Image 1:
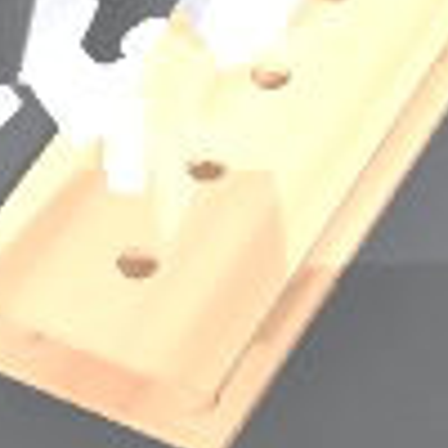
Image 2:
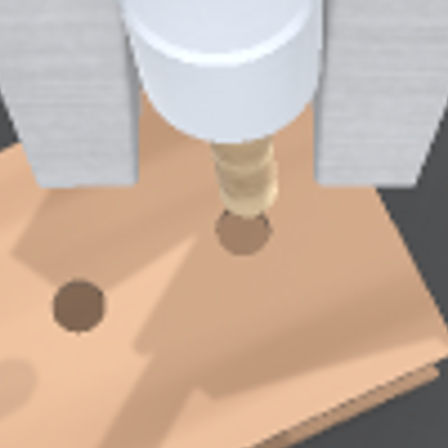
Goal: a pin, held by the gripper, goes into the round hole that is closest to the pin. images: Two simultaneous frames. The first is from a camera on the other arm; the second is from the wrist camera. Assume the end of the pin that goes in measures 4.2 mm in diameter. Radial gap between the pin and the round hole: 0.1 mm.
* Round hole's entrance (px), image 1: [138, 262]
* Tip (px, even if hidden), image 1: [127, 181]
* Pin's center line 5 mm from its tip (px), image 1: [127, 147]
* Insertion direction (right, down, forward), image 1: [-0.01, 0.58, 0.81]
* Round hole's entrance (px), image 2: [243, 230]
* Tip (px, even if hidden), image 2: [248, 192]
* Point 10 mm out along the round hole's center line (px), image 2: [247, 195]
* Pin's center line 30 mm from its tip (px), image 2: [228, 47]
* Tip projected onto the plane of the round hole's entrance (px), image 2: [242, 236]
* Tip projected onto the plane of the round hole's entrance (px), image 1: [135, 259]
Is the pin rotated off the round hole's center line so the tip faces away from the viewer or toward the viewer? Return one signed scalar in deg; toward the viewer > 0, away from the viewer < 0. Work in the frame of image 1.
2
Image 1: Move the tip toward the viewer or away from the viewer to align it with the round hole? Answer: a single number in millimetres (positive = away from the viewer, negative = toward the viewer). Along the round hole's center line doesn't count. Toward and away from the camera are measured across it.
-0.5
